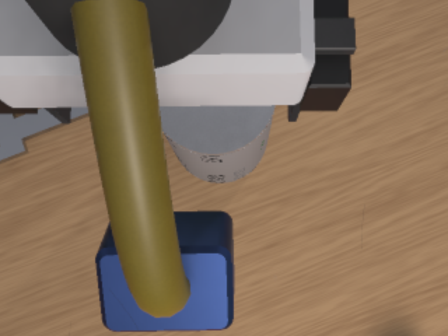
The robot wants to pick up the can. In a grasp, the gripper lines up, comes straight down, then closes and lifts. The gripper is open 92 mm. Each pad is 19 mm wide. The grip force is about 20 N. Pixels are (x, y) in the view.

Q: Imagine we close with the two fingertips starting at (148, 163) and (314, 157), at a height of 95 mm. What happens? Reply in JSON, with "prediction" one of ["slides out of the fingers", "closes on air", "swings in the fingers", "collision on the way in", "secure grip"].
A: {"prediction": "slides out of the fingers"}
